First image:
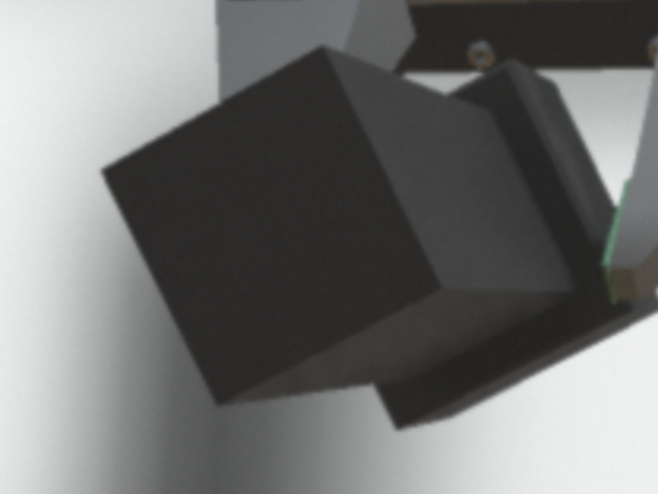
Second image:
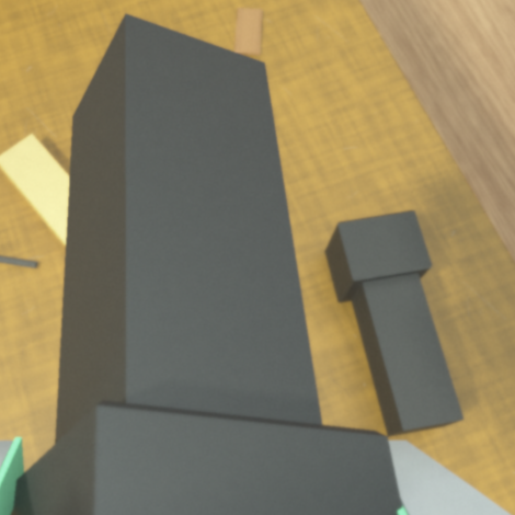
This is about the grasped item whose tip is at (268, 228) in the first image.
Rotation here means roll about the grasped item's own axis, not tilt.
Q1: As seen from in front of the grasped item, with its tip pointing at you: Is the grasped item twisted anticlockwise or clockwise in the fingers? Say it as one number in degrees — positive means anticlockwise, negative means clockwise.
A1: 27

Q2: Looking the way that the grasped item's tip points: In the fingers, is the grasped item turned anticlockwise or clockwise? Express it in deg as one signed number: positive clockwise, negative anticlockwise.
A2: 27

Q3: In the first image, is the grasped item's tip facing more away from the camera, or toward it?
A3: Toward
